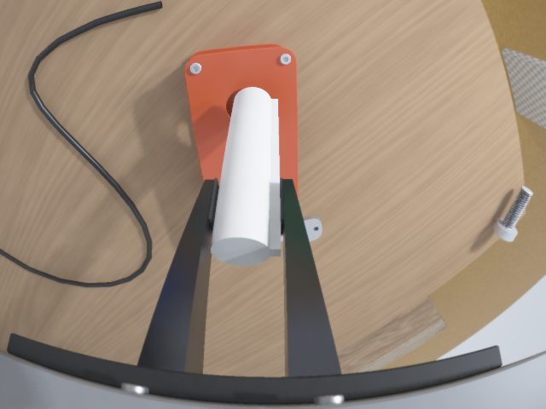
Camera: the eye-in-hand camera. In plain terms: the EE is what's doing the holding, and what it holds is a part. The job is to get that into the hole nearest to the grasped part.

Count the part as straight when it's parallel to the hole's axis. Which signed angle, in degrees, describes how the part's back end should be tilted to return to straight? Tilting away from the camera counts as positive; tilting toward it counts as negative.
-13°
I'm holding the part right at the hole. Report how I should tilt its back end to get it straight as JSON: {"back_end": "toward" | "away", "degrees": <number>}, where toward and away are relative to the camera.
{"back_end": "toward", "degrees": 13}
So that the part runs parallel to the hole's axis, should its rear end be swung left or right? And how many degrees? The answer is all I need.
Right, 14°
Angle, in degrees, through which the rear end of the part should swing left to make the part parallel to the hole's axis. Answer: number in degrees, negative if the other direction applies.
-14
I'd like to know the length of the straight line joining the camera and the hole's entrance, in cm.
14.3 cm
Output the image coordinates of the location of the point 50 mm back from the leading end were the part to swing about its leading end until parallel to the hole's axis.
[272, 149]
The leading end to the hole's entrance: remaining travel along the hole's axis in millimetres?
8.8 mm
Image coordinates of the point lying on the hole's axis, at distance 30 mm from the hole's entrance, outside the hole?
[251, 129]
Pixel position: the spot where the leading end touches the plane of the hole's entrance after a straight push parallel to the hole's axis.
[250, 98]
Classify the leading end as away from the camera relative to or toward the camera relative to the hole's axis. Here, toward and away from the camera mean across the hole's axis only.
Toward
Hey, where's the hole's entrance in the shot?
[244, 107]
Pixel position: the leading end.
[252, 103]
